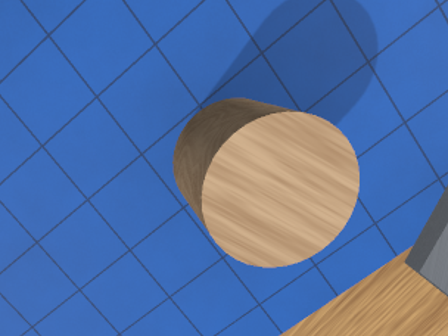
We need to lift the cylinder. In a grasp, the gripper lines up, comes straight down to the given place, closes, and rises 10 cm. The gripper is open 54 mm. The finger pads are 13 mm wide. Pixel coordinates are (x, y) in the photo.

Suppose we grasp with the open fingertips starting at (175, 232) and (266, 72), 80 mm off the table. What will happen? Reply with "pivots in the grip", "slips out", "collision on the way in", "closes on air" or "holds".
closes on air
